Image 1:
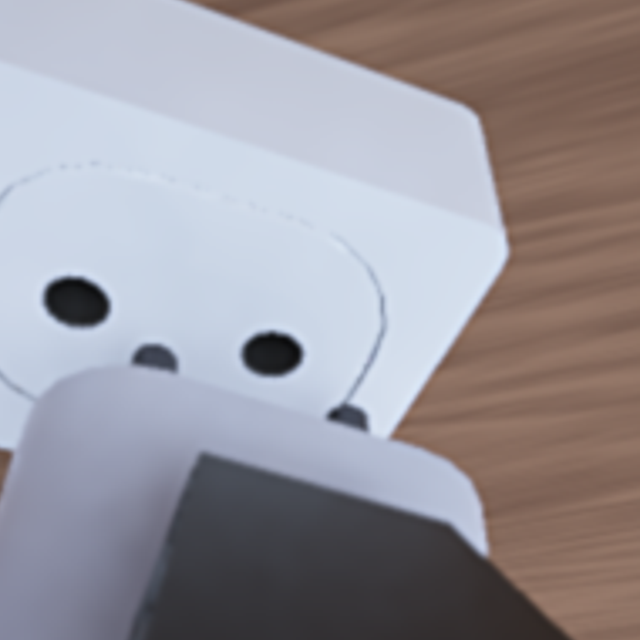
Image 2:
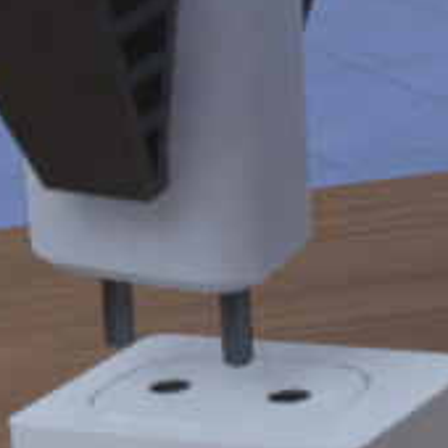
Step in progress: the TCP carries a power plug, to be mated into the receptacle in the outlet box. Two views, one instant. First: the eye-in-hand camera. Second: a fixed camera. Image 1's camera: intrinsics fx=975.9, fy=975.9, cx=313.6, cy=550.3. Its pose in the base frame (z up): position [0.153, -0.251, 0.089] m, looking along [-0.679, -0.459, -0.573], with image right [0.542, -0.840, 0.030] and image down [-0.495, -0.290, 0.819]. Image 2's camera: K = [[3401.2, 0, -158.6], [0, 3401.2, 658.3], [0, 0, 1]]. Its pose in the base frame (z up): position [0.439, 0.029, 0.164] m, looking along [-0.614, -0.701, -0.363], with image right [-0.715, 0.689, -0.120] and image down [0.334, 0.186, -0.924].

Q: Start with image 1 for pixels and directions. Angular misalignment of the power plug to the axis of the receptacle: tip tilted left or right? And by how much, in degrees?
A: Right, 3°

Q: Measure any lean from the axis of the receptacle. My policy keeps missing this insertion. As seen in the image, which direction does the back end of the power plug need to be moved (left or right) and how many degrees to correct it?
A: Right, 3 degrees

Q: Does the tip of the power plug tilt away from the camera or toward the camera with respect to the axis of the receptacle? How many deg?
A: Away, 6°

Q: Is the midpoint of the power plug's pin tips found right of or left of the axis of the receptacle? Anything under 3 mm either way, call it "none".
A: Right

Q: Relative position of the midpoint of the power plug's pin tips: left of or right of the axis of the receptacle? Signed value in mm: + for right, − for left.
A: 7.4

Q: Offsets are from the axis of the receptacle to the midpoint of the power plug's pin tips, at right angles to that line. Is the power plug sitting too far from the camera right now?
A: Yes
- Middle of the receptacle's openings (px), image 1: [177, 329]
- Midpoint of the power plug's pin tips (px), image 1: [254, 389]
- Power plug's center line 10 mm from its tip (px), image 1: [248, 462]
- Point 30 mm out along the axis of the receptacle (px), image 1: [158, 597]
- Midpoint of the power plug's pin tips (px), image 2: [178, 353]
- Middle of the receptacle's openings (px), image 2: [228, 391]
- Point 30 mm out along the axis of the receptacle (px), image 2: [211, 183]
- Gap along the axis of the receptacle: 5.0 mm
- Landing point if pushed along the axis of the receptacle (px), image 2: [181, 386]
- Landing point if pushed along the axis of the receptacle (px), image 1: [254, 352]

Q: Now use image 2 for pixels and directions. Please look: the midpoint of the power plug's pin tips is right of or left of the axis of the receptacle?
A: Left

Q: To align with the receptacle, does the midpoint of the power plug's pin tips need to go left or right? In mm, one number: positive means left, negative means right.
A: -6.5

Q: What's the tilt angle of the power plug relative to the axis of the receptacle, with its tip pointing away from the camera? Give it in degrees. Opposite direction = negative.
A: 7

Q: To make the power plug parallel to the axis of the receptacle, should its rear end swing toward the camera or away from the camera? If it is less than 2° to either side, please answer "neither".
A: Away
